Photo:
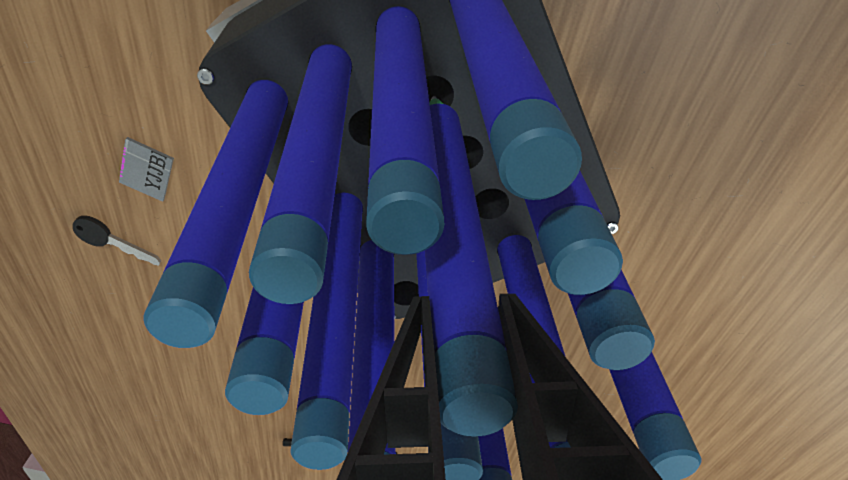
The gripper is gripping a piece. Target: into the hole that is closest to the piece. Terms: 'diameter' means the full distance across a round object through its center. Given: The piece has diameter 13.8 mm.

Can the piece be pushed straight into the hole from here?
Yes. It's lined up and straight, so guide it straight in.
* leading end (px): x=434, y=98
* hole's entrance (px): x=433, y=95
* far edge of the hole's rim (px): x=435, y=114
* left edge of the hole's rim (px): x=412, y=99
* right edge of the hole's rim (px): x=453, y=92
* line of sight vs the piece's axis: 24°
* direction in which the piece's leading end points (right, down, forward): [-0.03, -0.60, 0.80]
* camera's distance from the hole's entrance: 21.1 cm
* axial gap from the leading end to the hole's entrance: 0.0021 m
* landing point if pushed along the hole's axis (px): x=433, y=95
